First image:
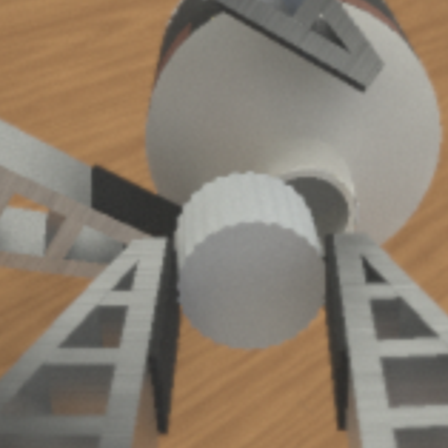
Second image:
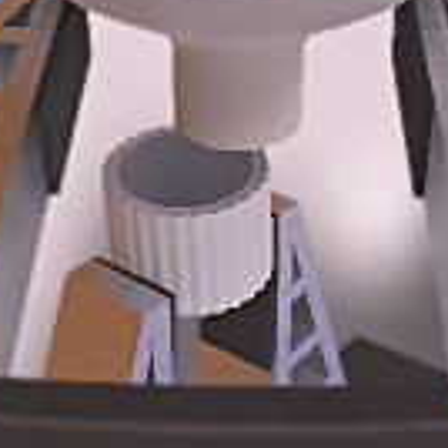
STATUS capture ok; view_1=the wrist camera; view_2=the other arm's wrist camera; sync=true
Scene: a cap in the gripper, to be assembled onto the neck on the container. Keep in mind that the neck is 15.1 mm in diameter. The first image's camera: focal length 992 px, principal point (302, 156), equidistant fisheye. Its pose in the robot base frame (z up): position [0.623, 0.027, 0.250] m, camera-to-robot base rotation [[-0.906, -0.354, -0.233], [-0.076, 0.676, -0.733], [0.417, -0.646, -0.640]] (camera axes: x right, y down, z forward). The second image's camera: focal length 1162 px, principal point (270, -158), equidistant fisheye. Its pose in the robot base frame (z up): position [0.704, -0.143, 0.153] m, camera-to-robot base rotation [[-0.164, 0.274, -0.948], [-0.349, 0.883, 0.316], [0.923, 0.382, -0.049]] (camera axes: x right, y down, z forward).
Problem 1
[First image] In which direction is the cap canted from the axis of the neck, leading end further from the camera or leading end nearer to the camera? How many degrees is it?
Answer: 0°

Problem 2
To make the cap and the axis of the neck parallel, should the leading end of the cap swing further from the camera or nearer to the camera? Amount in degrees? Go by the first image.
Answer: 0°

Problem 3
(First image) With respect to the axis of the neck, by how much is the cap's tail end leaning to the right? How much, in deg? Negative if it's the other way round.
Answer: 3

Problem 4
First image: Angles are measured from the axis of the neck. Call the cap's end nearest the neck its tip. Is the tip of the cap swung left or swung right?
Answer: It's swung left.

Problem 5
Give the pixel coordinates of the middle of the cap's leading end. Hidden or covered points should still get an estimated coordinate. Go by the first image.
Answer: (245, 234)

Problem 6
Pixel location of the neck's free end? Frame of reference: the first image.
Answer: (305, 215)

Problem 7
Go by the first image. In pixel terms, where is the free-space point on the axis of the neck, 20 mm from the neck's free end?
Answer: (317, 290)

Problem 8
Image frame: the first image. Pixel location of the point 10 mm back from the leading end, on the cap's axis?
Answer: (250, 270)

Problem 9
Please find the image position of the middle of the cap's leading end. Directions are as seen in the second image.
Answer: (185, 167)

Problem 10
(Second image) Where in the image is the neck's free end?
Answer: (238, 119)

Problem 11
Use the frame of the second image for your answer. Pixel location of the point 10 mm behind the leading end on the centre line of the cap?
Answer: (190, 236)

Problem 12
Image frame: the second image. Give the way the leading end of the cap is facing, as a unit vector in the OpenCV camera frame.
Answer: [-0.02, -0.95, -0.31]

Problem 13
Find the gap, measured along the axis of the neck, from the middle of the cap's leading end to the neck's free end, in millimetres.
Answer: 3

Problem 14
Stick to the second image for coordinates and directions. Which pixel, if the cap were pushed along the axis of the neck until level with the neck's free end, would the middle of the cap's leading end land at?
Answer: (184, 147)

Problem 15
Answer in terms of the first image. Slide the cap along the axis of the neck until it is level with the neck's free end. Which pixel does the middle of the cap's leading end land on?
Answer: (244, 225)

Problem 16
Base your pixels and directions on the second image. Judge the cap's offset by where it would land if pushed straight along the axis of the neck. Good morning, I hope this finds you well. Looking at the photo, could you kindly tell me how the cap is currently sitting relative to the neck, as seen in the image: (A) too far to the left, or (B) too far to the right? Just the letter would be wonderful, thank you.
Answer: A
